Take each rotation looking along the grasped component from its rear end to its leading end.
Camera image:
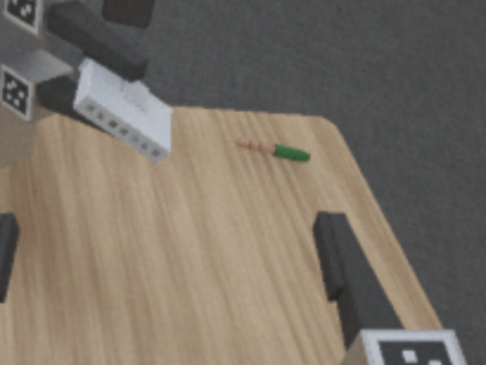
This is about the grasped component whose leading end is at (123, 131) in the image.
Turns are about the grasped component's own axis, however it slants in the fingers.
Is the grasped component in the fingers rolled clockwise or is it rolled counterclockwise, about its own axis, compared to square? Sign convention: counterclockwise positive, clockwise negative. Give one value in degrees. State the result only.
26
